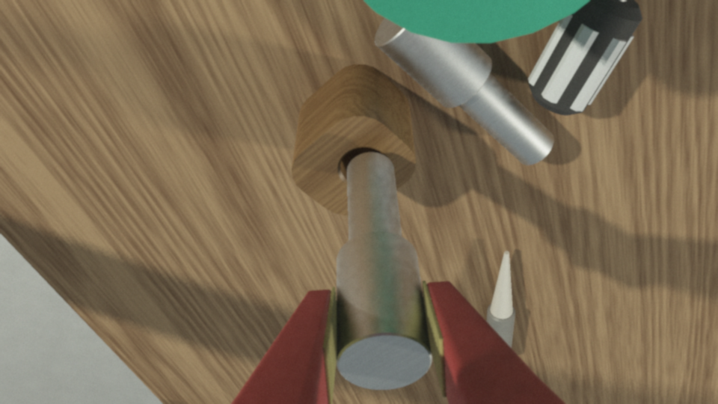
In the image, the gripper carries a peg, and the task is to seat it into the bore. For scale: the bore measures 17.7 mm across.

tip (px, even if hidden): (370, 169)
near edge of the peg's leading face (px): (370, 153)
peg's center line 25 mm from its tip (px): (373, 215)
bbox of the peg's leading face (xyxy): [350, 153, 390, 184]
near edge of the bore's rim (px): (364, 149)
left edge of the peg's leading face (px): (350, 170)
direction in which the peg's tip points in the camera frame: [-0.03, -0.65, 0.76]
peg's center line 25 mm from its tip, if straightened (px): (371, 215)
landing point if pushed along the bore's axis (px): (370, 161)
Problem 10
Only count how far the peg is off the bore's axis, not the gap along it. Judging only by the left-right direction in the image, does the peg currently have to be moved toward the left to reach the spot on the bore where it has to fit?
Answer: Yes
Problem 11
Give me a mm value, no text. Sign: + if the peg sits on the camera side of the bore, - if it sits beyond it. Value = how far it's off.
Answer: 3.4
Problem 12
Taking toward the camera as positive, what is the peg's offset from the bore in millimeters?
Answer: 3.4 mm
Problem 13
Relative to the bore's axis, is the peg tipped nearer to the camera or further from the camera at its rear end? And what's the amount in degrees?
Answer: 0°
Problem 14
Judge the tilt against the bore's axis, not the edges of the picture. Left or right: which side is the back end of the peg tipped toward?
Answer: Right
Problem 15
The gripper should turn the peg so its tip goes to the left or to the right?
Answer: So the tip goes to the right.
